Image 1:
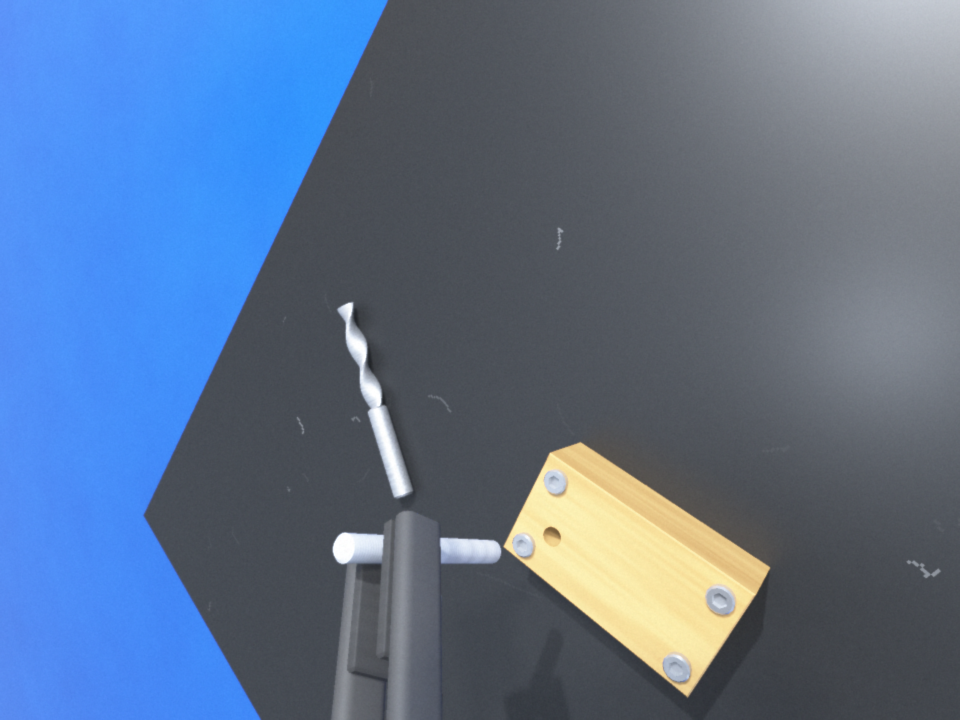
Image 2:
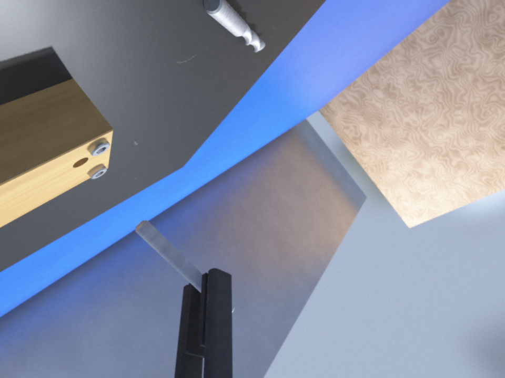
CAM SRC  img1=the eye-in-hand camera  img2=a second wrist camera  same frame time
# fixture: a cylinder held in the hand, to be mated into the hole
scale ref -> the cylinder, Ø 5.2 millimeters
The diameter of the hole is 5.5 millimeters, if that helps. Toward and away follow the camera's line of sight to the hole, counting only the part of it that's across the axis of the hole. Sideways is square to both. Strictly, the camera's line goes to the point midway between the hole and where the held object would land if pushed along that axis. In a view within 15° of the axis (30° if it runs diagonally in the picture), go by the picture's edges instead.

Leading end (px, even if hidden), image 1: (493, 551)
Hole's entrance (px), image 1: (552, 536)
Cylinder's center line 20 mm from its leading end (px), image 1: (440, 550)
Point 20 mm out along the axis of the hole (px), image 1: (515, 558)
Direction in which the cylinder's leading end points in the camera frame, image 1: [0.58, 0.25, 0.77]
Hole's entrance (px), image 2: (80, 162)
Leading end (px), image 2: (139, 224)
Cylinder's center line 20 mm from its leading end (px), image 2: (179, 262)
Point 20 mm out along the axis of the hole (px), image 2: (118, 210)
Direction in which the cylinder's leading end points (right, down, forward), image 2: [-0.62, -0.73, -0.30]
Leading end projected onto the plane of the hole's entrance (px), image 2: (89, 160)
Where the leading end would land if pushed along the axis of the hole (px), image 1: (546, 523)

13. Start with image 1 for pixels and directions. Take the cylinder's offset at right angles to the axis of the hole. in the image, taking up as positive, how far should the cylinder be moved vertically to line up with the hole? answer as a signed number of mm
-3.8 mm

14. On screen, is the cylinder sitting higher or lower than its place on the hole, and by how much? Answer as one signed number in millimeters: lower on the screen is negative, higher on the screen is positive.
+3.8 mm

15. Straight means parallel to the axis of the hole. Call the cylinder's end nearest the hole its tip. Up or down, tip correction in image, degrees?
Up 16°

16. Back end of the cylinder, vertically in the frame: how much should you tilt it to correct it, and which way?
16°, down

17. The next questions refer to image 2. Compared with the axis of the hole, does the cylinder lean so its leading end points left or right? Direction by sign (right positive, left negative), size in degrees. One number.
-8

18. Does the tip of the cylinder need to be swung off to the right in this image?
Yes.

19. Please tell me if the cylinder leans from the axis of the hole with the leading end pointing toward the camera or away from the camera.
Toward
